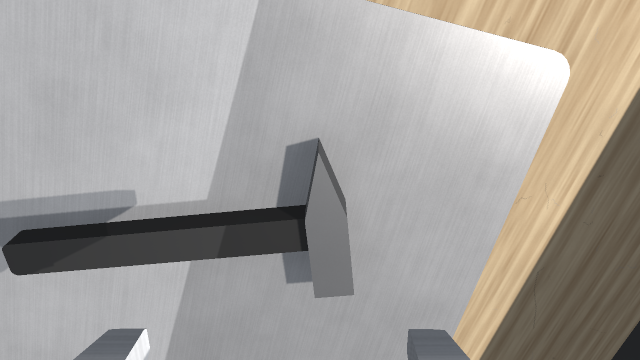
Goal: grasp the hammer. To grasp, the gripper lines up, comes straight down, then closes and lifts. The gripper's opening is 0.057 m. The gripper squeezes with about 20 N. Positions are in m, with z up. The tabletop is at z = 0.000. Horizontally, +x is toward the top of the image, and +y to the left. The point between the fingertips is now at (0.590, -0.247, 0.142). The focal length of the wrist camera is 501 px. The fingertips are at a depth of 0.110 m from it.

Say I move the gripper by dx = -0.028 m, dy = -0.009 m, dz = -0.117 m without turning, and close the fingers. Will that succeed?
No

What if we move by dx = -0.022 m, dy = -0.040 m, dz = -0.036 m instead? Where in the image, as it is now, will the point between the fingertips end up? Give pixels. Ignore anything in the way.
(422, 314)

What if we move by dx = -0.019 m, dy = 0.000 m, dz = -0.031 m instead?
(288, 315)
